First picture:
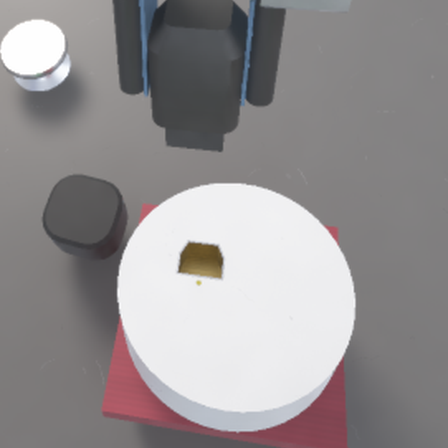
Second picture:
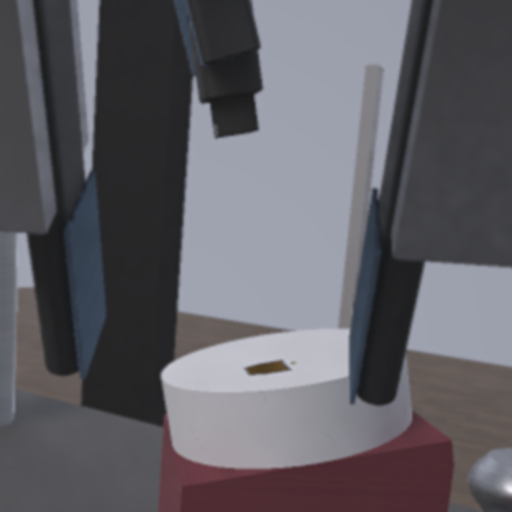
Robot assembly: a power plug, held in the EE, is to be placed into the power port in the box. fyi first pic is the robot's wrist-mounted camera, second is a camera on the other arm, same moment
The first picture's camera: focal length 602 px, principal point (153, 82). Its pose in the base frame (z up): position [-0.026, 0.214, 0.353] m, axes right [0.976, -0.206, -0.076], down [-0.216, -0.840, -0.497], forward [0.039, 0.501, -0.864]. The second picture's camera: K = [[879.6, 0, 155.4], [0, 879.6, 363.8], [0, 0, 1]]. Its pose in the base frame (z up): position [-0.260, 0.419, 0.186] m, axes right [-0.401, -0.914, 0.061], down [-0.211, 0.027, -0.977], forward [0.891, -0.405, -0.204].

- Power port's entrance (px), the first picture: (201, 259)
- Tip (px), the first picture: (196, 131)
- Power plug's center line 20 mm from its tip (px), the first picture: (197, 83)
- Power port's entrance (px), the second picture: (266, 368)
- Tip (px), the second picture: (235, 135)
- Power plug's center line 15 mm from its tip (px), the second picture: (229, 85)
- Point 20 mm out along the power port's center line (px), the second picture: (258, 309)
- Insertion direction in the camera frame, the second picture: [0.16, 0.96, 0.21]
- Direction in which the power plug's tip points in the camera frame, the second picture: [0.16, 0.96, 0.21]
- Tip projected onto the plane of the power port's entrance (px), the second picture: (267, 370)
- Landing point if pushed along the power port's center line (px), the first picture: (194, 258)
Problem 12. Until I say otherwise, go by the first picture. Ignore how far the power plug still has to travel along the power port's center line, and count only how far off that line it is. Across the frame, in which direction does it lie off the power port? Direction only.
left
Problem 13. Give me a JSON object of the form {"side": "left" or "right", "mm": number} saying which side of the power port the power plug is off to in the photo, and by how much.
{"side": "left", "mm": 3}
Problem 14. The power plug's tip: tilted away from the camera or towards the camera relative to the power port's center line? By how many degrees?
0°
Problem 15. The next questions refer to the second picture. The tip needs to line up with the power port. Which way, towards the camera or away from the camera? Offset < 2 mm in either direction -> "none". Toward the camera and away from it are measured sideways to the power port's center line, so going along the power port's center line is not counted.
Away
